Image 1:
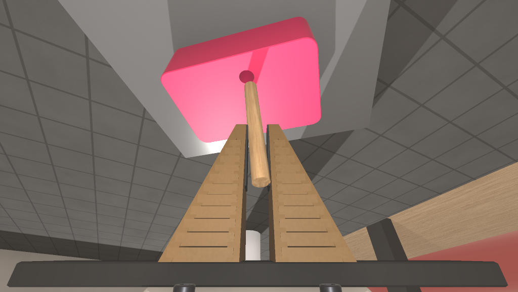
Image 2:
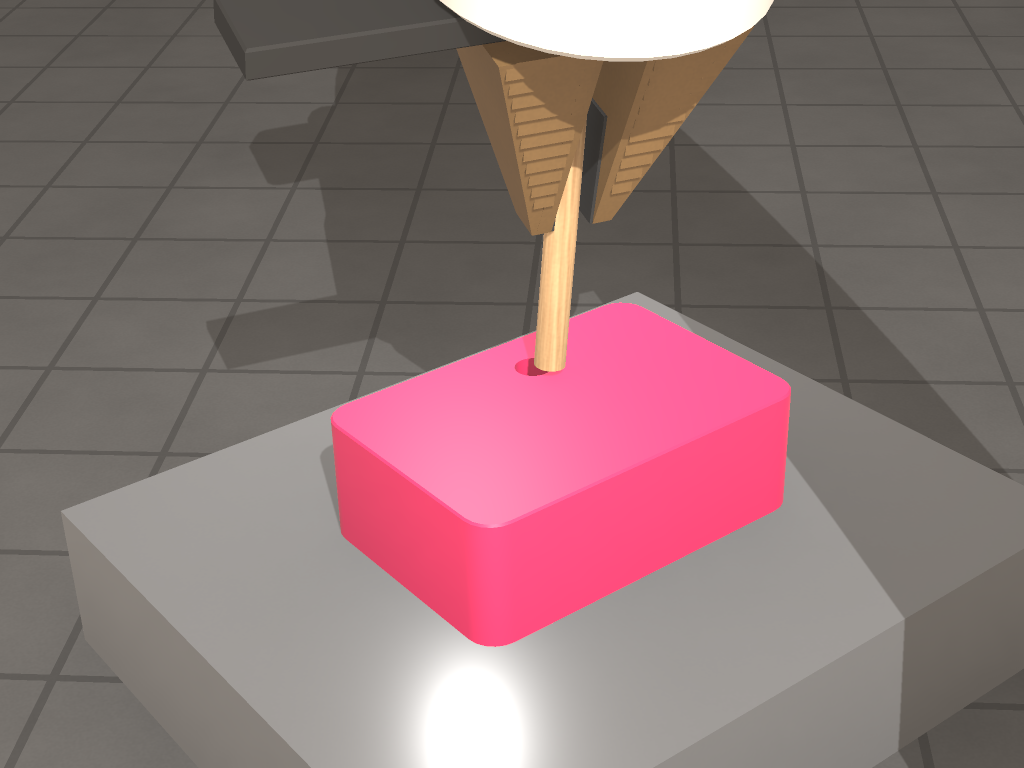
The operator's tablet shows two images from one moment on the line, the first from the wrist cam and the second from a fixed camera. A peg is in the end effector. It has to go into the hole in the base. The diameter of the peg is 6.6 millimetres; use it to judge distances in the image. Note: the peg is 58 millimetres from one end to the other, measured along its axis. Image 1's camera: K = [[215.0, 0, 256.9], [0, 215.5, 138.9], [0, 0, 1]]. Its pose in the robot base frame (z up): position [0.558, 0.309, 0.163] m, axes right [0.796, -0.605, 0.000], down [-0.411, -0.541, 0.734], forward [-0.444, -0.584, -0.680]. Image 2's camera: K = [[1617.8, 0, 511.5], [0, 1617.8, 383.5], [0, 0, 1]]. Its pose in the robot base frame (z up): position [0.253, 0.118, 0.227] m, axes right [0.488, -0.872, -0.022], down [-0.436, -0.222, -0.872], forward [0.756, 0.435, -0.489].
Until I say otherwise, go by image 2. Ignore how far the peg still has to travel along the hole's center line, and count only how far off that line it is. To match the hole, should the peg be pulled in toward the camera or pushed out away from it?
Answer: Pushed out
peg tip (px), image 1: (250, 86)
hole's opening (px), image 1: (246, 77)
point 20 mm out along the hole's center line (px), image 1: (245, 100)
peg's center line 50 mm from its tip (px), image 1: (259, 163)
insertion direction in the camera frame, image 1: [0.00, -0.73, 0.68]
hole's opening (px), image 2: (533, 366)
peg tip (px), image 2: (549, 364)
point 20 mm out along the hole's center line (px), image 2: (531, 281)
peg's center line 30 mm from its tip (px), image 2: (560, 231)
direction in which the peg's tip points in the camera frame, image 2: [-0.06, 0.88, 0.46]
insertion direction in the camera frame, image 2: [0.02, 0.87, 0.49]
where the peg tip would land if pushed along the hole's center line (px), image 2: (549, 373)
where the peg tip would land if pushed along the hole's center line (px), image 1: (250, 84)
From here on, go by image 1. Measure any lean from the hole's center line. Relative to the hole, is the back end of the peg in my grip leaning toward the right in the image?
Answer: Yes
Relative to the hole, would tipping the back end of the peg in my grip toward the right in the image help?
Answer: No
